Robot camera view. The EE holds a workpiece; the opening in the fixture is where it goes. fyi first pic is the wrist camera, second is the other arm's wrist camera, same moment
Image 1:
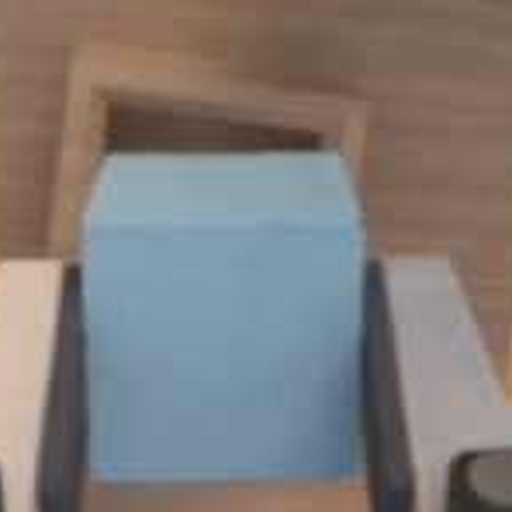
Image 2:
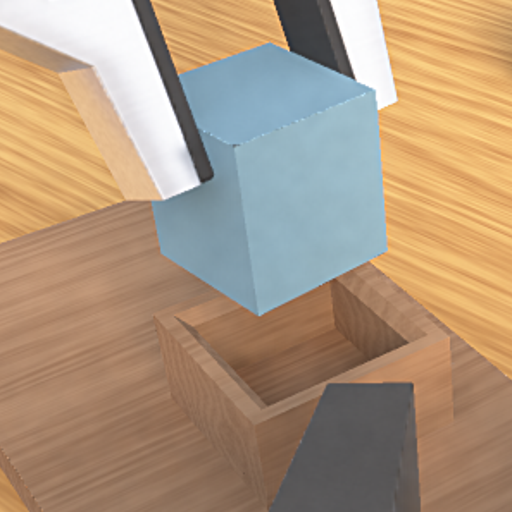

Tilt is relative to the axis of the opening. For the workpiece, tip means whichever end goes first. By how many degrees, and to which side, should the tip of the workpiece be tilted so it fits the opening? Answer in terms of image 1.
2° to the left
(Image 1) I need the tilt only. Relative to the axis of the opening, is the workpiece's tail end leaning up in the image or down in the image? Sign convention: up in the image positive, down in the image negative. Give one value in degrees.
-1
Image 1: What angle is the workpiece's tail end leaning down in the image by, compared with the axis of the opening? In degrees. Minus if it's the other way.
+1
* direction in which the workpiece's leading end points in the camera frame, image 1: [0.01, -0.13, 0.99]
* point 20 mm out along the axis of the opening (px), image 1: x=203, y=285
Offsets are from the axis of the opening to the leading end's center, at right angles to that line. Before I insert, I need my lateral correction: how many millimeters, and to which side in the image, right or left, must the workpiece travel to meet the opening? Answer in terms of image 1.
2.0 mm, left
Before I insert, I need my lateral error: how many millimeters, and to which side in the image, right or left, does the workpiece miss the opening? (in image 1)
2.0 mm, right
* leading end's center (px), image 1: x=224, y=266
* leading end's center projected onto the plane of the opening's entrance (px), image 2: x=286, y=330
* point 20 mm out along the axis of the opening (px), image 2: x=281, y=201
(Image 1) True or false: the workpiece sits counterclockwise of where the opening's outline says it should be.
True.
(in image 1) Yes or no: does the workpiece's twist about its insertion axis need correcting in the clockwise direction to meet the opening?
Yes
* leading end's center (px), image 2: x=274, y=252
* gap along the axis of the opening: 12.8 mm
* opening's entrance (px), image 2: x=299, y=324
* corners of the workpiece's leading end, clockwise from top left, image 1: x=106, y=155, x=338, y=152, x=337, y=371, x=113, y=373
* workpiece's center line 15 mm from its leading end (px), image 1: x=223, y=320
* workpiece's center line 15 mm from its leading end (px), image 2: x=261, y=150
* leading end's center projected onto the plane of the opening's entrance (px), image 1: x=220, y=230
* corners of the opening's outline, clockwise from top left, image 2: x=190, y=316, x=327, y=262, x=409, y=333, x=266, y=396
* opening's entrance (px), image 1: x=200, y=227
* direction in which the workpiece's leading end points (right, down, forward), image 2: [0.00, 0.81, 0.59]
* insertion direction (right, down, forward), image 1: [-0.02, -0.11, 0.99]
